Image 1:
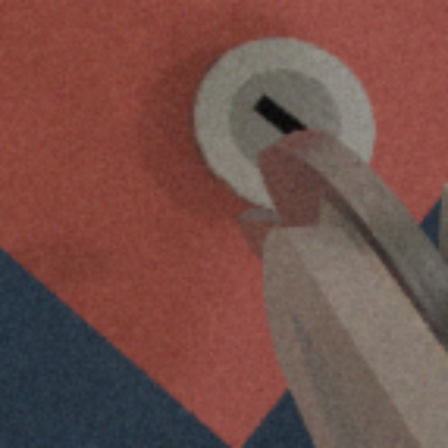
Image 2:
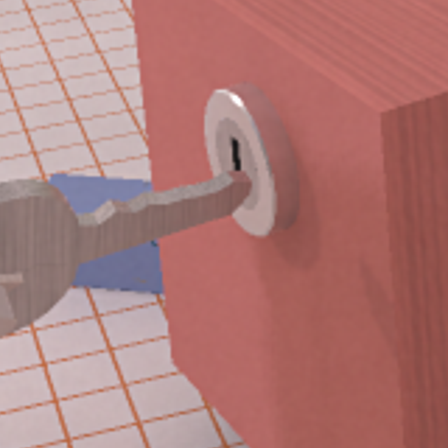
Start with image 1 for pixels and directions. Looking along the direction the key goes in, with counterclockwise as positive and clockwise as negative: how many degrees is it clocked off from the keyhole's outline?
-20°
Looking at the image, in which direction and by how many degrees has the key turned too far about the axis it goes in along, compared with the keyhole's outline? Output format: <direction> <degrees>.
clockwise 20
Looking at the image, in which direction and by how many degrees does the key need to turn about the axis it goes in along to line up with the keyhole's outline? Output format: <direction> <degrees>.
counterclockwise 20
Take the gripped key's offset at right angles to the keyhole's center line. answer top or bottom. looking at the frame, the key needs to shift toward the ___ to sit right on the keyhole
top
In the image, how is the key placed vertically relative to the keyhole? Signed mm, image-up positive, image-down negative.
-15.2 mm
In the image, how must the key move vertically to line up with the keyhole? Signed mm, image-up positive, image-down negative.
+15.2 mm
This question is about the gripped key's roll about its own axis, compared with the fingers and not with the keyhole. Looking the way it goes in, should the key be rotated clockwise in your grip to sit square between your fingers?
Yes
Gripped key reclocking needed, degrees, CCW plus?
-24°
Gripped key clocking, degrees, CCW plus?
+24°
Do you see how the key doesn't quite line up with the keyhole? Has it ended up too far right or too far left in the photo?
It's ended up too far left.
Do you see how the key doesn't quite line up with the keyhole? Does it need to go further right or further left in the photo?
It needs to go further right.
